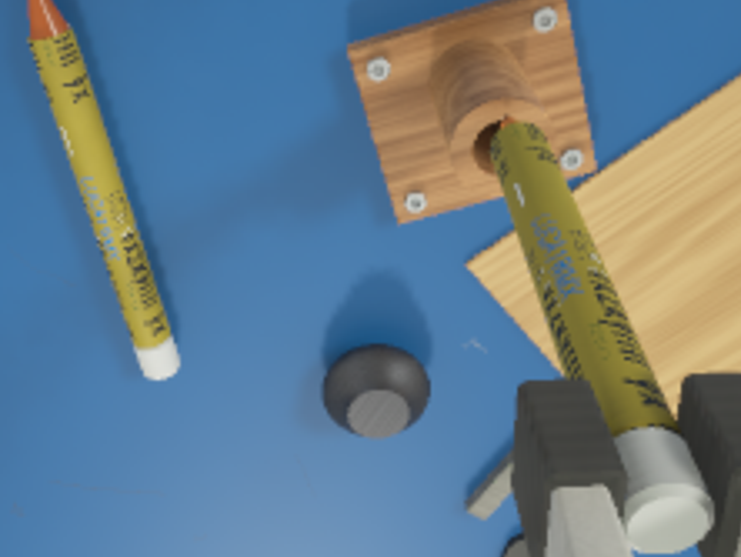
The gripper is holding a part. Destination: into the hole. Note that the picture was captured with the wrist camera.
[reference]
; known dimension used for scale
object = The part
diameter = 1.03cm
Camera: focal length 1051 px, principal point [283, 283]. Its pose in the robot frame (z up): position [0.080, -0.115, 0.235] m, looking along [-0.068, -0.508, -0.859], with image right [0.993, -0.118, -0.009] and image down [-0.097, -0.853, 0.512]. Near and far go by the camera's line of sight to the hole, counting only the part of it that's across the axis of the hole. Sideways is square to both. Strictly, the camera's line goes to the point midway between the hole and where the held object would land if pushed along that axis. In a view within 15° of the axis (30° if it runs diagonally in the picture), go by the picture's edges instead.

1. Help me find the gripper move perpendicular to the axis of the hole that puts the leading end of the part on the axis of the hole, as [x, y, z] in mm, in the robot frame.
[-0.5, -7.1, 0.0]
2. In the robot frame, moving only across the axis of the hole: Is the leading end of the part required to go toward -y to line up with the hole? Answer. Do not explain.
yes
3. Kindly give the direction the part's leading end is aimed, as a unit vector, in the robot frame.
[0.02, 0.02, -1.00]
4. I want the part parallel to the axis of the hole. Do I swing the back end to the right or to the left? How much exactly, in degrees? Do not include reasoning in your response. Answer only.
1° right
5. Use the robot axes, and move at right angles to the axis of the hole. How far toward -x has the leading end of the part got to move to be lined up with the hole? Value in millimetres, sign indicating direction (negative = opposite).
0.5
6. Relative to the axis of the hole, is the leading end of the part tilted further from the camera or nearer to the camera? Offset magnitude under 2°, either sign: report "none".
none
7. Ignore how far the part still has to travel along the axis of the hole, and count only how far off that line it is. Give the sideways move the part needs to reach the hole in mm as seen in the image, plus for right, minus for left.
-3.0 mm
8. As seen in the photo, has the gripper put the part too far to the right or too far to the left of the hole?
It has put it too far to the right.
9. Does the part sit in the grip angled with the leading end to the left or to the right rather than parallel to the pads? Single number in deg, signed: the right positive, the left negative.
1
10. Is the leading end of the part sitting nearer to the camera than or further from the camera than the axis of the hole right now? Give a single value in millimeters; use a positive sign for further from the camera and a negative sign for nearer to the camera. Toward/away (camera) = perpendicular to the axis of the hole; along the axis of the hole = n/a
-6.4
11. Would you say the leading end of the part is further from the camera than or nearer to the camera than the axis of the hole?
nearer
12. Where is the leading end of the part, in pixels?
[506, 117]
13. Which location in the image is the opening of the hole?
[502, 148]
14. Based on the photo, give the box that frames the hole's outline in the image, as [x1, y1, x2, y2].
[472, 120, 533, 176]
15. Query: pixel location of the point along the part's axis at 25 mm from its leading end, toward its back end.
[528, 174]
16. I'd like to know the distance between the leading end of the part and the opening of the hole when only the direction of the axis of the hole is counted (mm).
1.2
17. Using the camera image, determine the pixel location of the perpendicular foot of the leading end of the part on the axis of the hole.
[503, 151]
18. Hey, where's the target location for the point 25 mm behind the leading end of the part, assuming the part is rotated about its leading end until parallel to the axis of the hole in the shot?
[531, 171]
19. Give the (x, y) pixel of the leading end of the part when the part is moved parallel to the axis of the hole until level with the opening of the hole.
[505, 114]
